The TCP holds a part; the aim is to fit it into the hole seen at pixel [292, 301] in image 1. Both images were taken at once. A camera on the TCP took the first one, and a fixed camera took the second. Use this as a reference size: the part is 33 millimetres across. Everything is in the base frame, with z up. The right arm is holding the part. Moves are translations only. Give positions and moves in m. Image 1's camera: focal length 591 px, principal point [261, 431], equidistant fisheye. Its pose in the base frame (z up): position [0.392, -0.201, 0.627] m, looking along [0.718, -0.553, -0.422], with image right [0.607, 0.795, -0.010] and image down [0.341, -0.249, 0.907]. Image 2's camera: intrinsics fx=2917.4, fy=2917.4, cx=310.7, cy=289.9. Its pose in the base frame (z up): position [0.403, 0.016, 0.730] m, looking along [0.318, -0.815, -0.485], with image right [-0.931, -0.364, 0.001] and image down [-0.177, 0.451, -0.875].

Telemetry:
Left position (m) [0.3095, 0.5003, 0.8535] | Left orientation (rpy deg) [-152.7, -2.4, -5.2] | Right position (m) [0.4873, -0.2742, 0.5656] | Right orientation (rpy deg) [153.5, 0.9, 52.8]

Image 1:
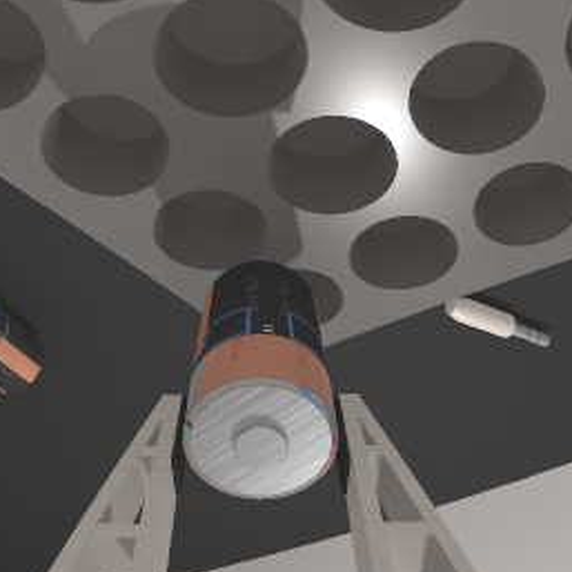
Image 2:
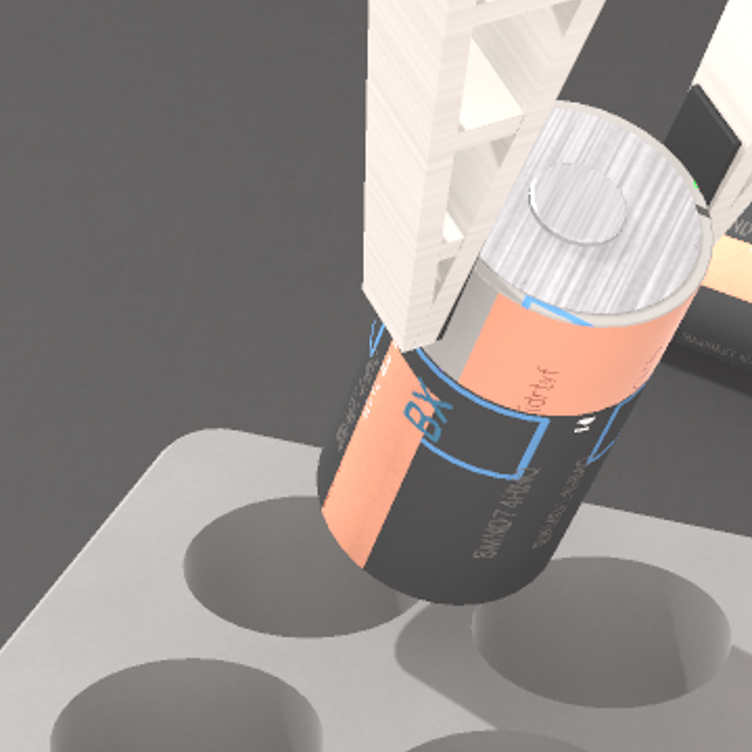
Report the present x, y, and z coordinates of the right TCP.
[0.4873, -0.2742, 0.5656]

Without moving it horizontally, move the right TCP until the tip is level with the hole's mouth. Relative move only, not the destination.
[0.0000, 0.0000, -0.0157]

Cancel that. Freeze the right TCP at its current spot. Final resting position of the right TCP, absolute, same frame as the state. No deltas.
[0.4873, -0.2742, 0.5656]
